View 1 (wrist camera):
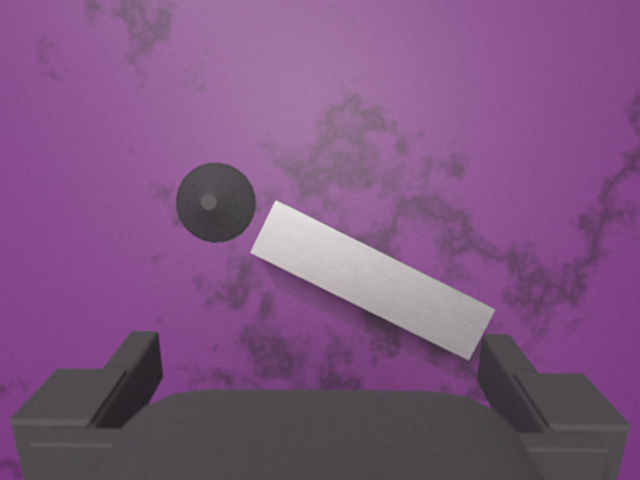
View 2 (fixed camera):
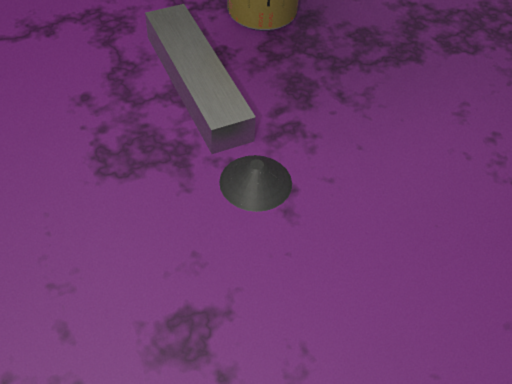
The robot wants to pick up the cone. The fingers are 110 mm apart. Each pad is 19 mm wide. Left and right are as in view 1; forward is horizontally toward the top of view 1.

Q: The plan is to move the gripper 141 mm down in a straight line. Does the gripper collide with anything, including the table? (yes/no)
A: yes
